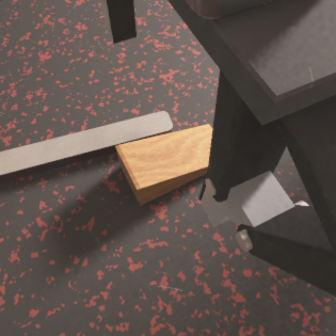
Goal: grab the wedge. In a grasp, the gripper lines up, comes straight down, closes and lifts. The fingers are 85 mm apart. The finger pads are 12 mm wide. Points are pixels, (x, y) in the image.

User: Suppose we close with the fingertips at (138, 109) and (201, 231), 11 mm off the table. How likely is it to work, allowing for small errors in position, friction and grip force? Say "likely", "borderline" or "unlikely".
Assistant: likely
